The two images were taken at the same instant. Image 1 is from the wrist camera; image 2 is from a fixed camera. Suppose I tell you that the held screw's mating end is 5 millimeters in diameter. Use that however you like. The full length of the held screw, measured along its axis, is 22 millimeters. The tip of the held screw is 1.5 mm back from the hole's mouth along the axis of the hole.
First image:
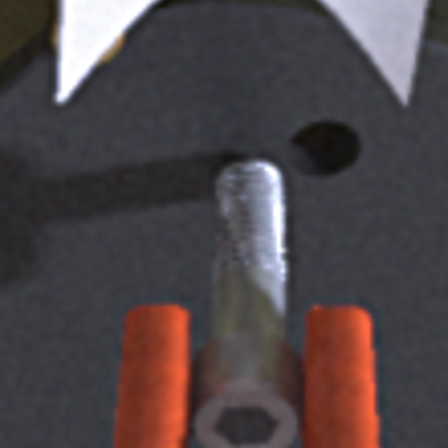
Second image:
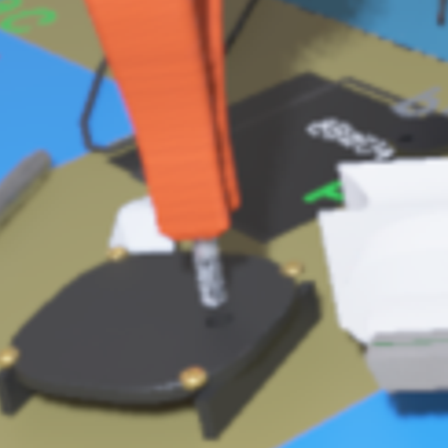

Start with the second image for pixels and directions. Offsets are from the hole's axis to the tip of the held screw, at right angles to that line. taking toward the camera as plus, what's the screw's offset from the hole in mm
-6.0 mm
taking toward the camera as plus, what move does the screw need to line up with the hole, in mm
+6.0 mm
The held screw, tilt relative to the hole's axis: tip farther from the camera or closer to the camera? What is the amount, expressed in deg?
6° closer
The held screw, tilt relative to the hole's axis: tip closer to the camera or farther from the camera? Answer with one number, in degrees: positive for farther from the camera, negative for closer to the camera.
-6
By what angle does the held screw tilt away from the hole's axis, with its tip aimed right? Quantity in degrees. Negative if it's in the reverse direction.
-2
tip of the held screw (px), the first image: (249, 183)
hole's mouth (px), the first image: (323, 149)
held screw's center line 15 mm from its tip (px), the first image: (247, 338)
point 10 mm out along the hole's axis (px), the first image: (342, 246)
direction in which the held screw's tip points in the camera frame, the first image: [-0.01, -0.52, 0.86]
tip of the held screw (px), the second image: (214, 300)
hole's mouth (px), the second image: (219, 320)
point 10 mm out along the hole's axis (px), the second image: (210, 278)
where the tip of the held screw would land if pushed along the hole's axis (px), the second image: (216, 306)
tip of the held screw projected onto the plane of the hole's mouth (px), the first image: (247, 169)
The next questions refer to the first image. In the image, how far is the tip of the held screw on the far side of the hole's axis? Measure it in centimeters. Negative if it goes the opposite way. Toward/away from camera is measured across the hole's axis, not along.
0.07
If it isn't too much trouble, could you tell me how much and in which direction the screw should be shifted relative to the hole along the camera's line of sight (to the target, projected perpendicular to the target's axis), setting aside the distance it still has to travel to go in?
0.7 mm toward the camera
